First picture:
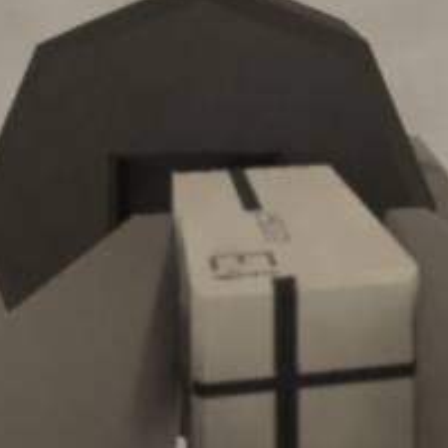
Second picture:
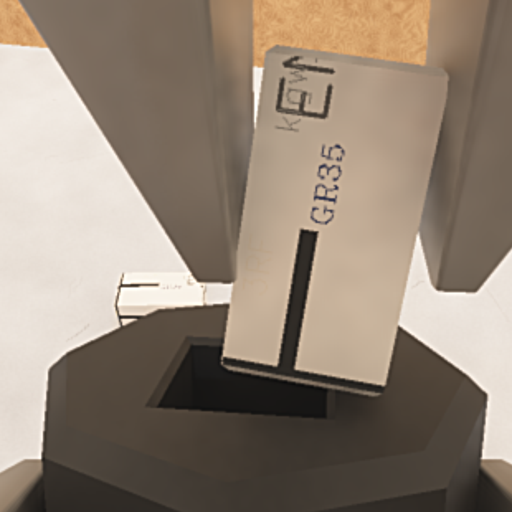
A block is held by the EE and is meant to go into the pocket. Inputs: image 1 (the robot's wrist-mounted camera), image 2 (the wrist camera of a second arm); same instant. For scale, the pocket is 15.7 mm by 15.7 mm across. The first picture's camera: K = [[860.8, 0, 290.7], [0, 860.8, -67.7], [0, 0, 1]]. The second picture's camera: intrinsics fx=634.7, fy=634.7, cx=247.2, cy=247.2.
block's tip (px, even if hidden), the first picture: (250, 242)
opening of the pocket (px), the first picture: (196, 240)
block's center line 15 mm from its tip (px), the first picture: (275, 307)
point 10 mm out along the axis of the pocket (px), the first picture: (187, 281)
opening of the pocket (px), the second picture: (250, 371)
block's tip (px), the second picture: (303, 353)
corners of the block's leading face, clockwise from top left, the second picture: (246, 319), (364, 340), (373, 396), (228, 369)
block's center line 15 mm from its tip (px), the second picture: (328, 208)
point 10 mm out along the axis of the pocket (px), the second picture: (250, 277)
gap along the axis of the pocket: 2 mm
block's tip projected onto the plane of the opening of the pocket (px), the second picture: (302, 372)
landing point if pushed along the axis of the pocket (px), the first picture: (250, 235)

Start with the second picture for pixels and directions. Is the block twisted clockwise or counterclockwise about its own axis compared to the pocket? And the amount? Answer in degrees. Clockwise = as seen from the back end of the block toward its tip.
1° counterclockwise

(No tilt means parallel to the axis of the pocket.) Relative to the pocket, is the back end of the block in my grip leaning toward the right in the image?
Yes

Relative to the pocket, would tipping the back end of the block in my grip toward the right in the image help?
No

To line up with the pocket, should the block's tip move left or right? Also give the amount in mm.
5 mm left

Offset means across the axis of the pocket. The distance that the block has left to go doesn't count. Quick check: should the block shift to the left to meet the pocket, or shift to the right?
It should shift to the left.
